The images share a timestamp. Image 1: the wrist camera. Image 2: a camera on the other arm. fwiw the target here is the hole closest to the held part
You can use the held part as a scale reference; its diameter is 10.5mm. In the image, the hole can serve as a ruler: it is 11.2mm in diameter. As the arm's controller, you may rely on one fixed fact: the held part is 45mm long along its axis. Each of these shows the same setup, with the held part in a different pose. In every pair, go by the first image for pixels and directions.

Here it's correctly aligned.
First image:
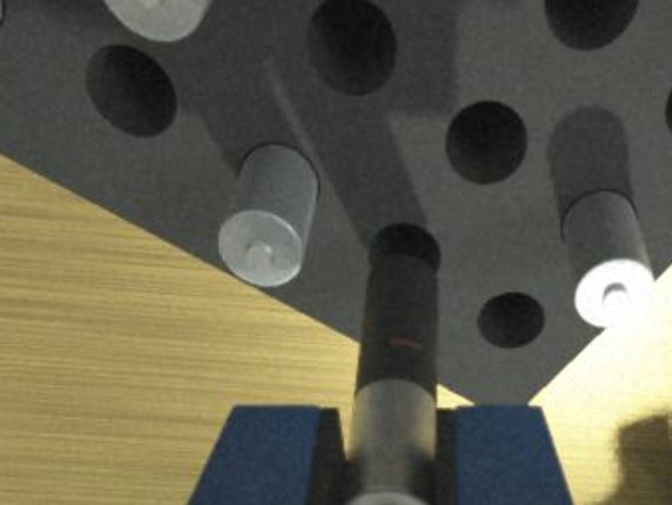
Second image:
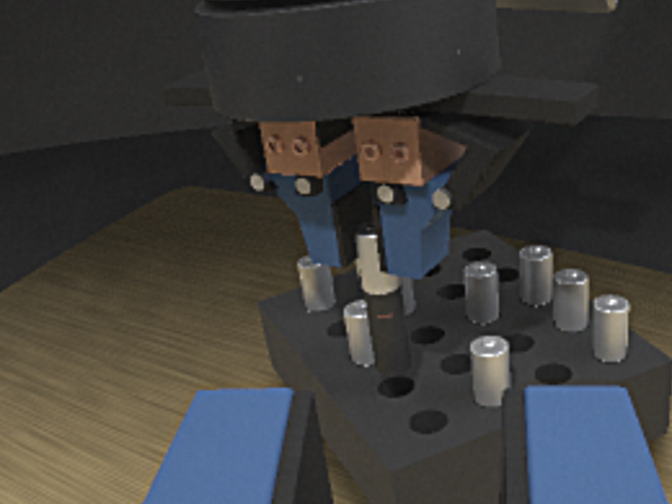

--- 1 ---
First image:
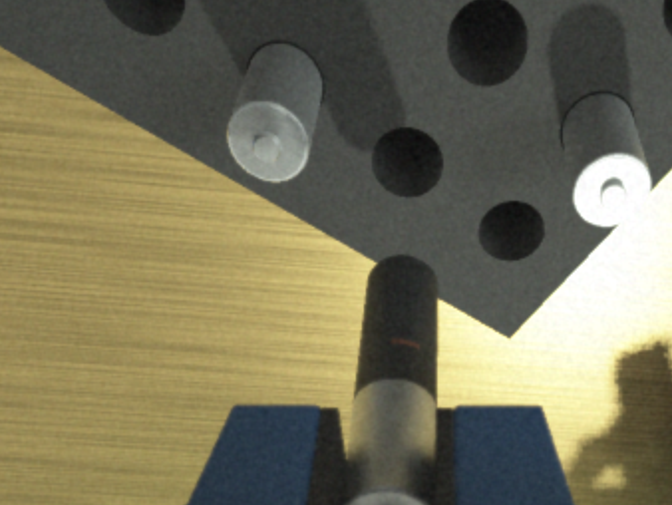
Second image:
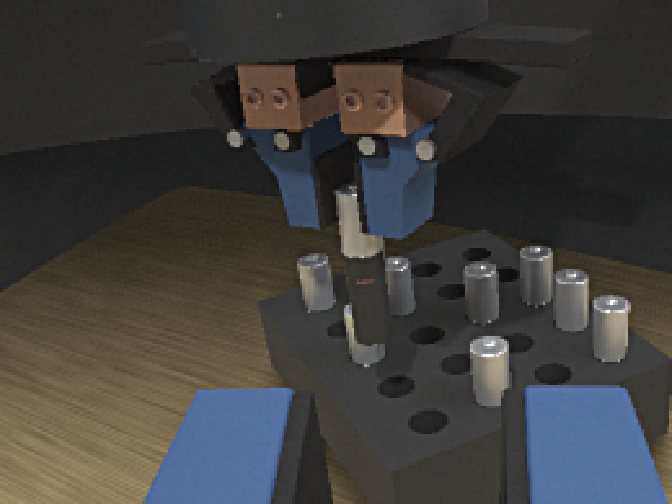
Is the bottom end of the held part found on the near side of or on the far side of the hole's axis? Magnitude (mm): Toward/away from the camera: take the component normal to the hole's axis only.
7.0 mm to the far side
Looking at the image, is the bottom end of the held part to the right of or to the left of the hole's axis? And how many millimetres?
0.5 mm right
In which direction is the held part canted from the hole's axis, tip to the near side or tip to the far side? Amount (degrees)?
2° to the far side
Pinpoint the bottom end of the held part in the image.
(402, 285)
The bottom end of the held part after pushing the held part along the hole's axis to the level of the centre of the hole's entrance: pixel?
(407, 205)
